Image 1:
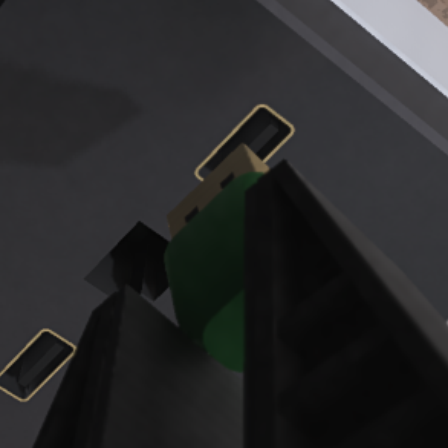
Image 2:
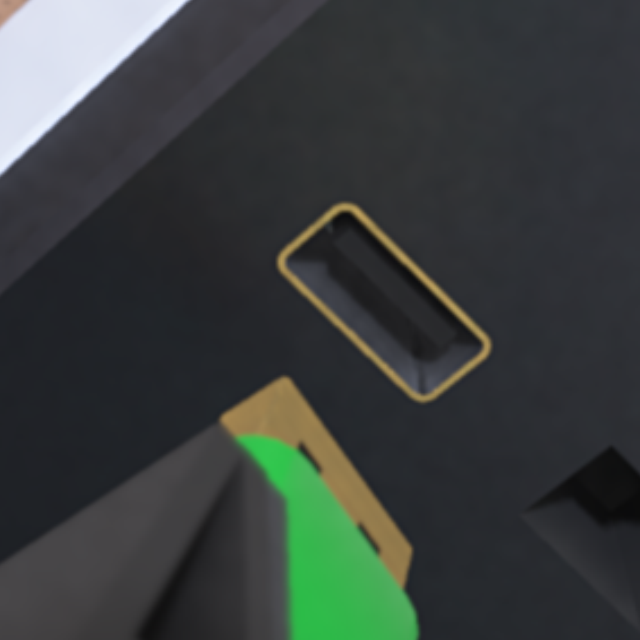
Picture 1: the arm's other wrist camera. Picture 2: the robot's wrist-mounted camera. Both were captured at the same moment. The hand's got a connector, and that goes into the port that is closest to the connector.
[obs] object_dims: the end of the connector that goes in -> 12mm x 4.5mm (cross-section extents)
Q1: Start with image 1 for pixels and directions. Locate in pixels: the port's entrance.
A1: [244, 151]
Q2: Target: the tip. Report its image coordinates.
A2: [217, 192]
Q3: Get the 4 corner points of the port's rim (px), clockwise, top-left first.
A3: [261, 104], [293, 129], [227, 196], [195, 173]
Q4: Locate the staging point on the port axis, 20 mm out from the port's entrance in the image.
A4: [243, 240]
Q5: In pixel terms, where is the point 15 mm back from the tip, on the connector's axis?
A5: [236, 246]
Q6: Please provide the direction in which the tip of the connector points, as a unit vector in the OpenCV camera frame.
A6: [-0.13, -0.35, 0.93]
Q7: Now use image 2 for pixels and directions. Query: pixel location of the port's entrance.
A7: [385, 304]
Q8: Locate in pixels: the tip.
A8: [317, 483]
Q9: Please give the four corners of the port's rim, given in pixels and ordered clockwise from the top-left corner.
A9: [279, 261], [346, 204], [489, 346], [422, 399]
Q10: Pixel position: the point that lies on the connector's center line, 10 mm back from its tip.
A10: [291, 555]
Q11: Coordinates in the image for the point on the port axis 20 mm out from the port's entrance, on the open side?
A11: [405, 477]
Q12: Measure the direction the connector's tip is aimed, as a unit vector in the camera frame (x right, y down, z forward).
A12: [0.18, -0.35, 0.92]
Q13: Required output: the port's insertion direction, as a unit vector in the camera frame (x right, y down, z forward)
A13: [0.02, -0.51, 0.86]
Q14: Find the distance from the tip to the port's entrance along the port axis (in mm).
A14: 16.5 mm
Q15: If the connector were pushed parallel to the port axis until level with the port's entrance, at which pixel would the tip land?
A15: [309, 341]
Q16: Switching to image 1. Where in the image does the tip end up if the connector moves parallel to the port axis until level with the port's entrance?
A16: [220, 122]
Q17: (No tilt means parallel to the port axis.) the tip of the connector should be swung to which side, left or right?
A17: right
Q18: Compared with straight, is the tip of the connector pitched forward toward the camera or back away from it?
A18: The tip is pitched back away from the camera.
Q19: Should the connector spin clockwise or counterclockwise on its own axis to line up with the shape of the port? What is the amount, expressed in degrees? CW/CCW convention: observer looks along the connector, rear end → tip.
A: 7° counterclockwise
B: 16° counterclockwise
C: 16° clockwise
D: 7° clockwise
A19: A
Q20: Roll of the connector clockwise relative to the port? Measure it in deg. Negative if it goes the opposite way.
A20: 7
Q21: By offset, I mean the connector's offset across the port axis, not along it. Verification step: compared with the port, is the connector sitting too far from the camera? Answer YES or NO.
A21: NO
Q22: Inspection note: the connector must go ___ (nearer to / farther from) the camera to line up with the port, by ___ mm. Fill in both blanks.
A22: Farther from, 4.1 mm
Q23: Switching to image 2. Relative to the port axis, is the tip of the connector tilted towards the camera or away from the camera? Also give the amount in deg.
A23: Away, 11°
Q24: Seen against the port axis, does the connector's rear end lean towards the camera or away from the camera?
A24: Towards
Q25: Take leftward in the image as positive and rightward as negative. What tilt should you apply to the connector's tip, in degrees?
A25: 8°
